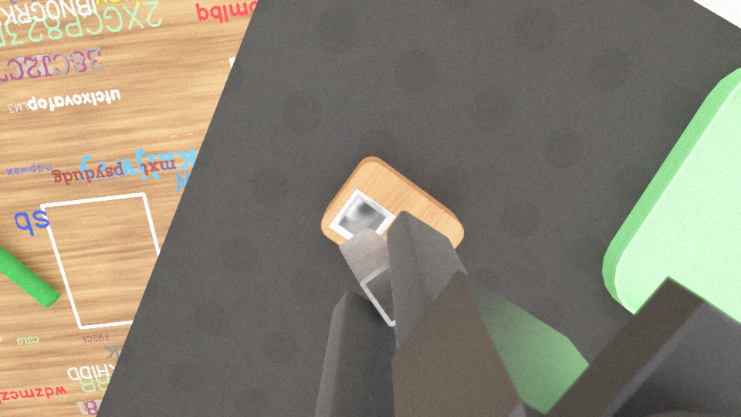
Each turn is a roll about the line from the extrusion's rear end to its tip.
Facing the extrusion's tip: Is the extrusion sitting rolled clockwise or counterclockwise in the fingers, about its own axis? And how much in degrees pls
24 degrees counterclockwise
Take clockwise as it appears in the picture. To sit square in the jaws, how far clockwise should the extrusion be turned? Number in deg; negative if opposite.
-24
